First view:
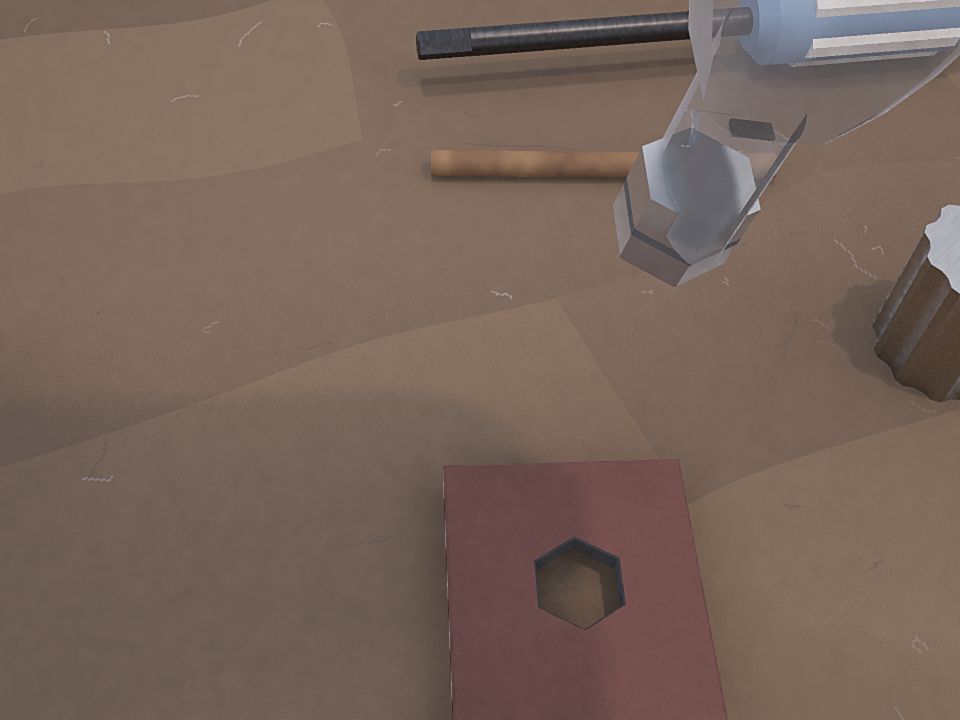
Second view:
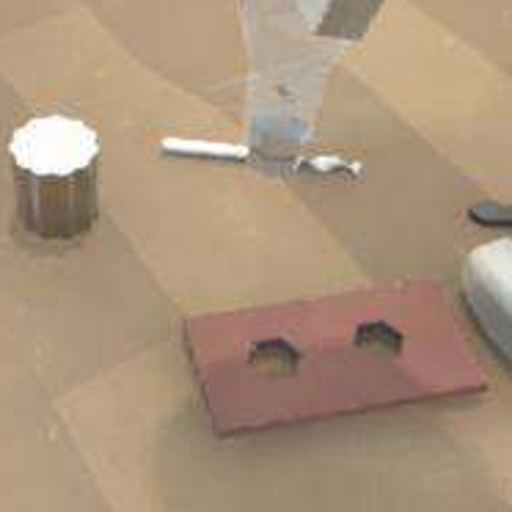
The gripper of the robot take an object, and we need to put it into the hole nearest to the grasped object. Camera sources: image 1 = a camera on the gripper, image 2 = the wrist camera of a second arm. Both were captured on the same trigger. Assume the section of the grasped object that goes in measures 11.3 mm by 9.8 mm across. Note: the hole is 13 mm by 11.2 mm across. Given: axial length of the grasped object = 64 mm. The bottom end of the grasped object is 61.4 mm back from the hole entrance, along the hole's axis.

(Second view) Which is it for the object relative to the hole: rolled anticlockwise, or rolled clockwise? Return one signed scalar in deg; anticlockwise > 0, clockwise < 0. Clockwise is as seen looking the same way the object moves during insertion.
0

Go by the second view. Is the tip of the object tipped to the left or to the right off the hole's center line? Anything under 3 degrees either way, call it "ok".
ok

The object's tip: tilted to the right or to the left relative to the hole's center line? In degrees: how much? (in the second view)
1 degree left

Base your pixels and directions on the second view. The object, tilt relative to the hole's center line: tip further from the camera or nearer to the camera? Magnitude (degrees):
11 degrees nearer

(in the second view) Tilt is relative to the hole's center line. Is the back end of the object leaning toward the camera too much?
No
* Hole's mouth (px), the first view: (579, 582)
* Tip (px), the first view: (665, 238)
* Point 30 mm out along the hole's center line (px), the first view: (610, 471)
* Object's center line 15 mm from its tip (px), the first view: (731, 126)
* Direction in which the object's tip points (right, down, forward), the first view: [-0.20, 0.50, 0.84]
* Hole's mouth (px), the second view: (274, 357)
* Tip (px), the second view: (272, 163)
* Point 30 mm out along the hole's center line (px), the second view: (288, 273)
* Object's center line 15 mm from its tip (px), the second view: (284, 94)
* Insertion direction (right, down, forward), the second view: [-0.03, 0.63, 0.78]
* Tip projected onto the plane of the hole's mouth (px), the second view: (246, 357)
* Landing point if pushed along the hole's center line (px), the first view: (585, 537)

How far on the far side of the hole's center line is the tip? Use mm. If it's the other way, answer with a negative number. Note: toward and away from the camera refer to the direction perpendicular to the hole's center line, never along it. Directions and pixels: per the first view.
+6.7

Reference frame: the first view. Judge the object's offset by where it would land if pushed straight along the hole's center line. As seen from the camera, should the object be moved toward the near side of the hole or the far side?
near
